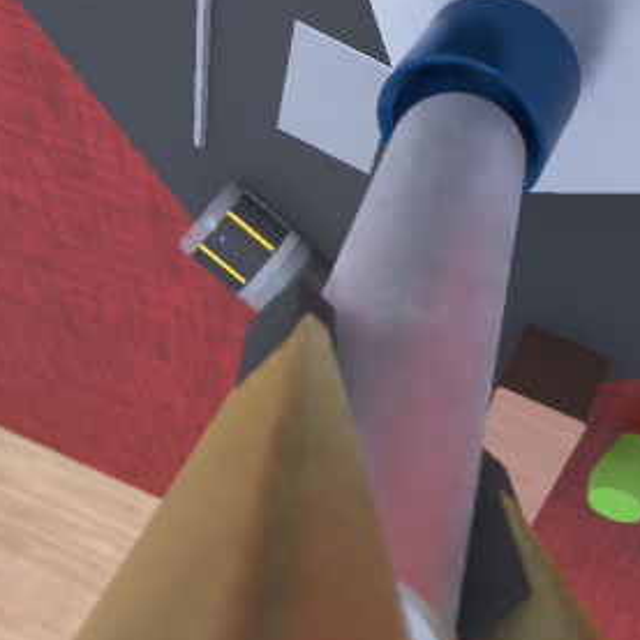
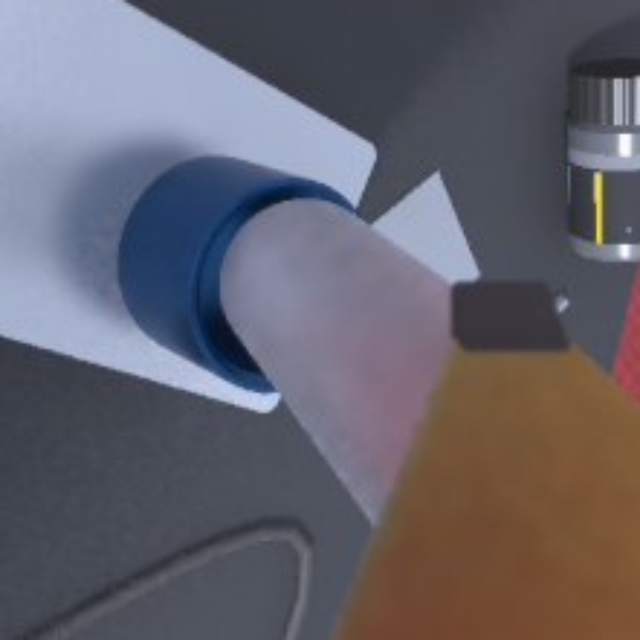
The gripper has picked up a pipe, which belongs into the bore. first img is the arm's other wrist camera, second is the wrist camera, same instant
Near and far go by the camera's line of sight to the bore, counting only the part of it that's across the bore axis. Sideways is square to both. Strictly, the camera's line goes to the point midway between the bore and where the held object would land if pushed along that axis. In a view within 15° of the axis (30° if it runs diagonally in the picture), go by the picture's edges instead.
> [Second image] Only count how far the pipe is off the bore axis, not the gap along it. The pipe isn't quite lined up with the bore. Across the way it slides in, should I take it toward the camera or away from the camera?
away
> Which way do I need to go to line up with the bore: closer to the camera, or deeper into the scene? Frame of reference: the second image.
Deeper into the scene.
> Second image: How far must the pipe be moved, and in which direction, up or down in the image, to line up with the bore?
2.2 mm down
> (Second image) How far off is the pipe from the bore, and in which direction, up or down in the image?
2.2 mm up
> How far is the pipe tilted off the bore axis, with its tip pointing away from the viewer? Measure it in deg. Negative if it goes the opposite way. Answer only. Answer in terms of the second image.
17
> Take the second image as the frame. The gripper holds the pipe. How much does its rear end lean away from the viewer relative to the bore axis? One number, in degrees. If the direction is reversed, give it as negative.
-17
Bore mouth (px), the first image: (458, 137)
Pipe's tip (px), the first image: (457, 158)
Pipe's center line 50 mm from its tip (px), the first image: (422, 276)
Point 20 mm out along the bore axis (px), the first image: (424, 191)
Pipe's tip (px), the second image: (304, 282)
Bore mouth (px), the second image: (288, 288)
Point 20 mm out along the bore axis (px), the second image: (351, 314)
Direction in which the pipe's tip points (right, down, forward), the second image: [-0.42, -0.34, 0.84]
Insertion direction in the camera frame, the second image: [-0.69, -0.29, 0.66]
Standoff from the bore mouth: 5.2 mm
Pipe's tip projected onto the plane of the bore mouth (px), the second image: (288, 275)
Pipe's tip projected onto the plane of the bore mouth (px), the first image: (465, 145)
